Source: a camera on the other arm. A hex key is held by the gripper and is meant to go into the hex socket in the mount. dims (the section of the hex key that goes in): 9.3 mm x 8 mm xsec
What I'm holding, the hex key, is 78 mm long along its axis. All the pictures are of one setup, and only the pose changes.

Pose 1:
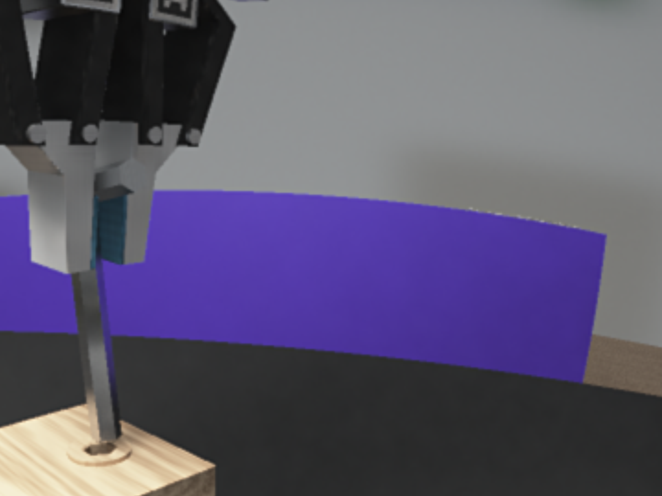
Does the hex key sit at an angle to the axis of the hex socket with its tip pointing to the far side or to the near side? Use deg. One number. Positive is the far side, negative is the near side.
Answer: -7
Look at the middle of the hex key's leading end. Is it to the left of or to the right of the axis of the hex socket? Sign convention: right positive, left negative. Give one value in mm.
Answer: +2.6
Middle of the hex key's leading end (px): [107, 438]

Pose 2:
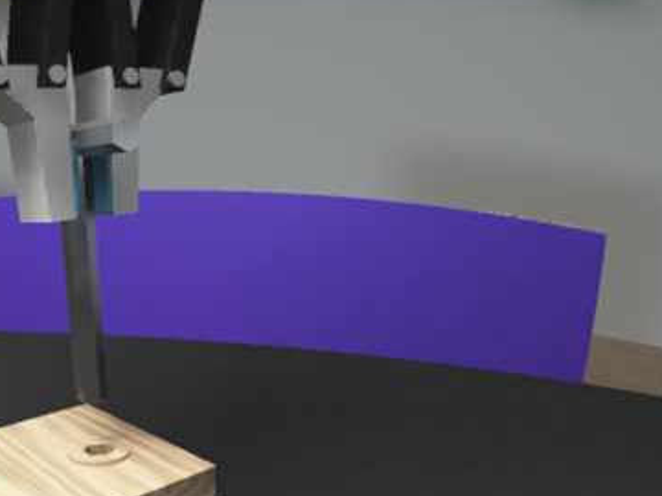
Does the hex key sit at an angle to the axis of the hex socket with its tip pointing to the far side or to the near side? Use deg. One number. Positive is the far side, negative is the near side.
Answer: +1
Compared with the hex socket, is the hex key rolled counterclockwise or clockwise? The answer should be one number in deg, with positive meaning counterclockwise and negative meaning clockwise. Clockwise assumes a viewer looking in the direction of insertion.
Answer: -2
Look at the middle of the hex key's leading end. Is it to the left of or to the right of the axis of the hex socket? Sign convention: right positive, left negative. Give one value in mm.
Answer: -1.2
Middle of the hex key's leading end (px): [92, 399]

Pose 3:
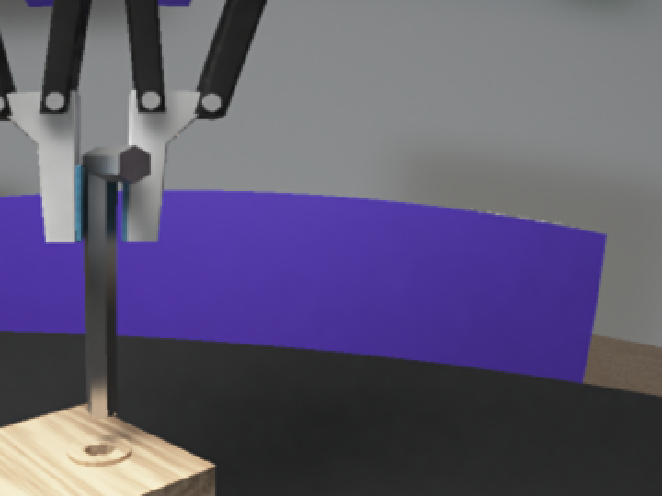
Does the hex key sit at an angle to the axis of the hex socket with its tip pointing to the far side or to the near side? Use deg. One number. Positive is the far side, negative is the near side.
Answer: +2
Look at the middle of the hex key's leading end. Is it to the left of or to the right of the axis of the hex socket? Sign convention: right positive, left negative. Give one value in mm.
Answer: +1.5
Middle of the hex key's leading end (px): [102, 414]

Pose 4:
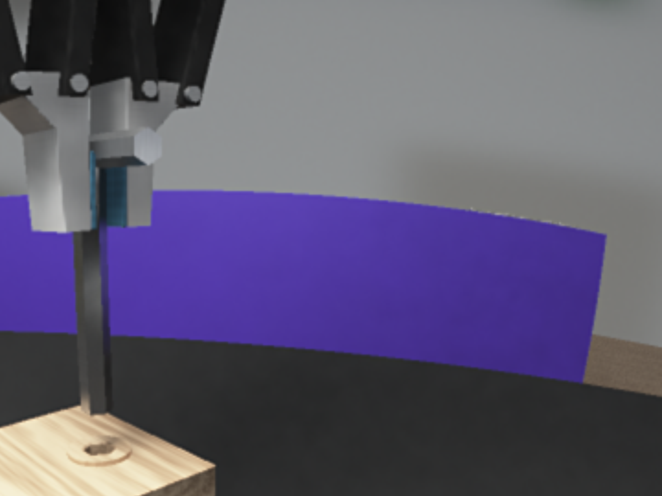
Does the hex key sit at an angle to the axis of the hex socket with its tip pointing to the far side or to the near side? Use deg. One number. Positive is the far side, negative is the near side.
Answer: 0
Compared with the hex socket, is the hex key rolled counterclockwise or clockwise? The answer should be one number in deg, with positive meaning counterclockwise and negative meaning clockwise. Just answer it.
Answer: 0
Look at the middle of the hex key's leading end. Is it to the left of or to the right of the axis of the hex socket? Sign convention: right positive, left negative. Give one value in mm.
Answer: 0.0
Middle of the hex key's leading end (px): [97, 411]

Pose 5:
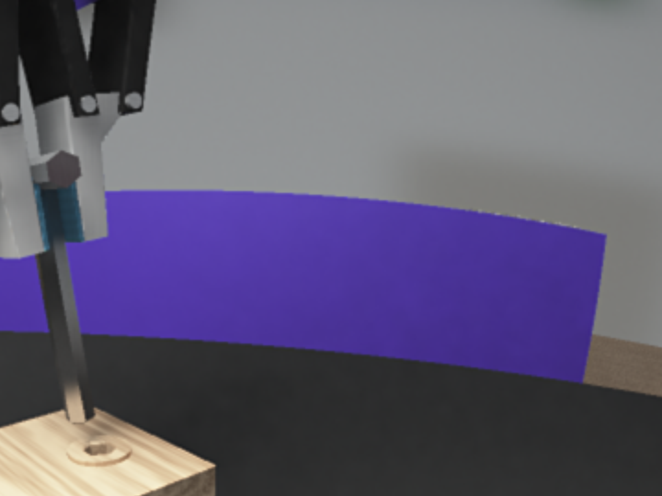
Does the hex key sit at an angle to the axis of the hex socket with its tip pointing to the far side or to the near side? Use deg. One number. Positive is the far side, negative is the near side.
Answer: +2
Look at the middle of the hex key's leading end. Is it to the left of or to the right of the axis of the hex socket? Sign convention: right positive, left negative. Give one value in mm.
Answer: -4.9
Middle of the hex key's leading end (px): [81, 418]
